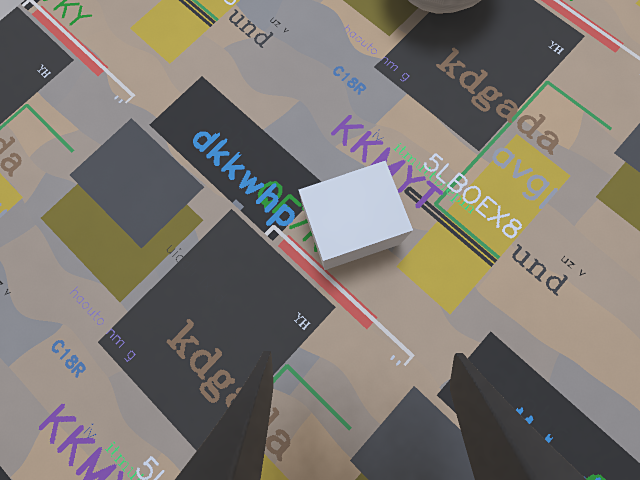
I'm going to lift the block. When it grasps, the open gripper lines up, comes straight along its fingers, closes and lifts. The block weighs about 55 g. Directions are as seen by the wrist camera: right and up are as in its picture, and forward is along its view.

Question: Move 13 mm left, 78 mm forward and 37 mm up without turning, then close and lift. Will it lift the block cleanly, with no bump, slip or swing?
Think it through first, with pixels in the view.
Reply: Open fingertips: [266, 251] and [379, 252]
Their height above the table: 14 mm
Way in: a finger hits the block at [381, 244].
Answer: No

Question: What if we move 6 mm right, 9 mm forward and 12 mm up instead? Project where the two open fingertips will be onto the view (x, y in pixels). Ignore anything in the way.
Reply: [291, 325] and [459, 326]

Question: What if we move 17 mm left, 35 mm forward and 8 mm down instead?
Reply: [242, 359] and [383, 360]
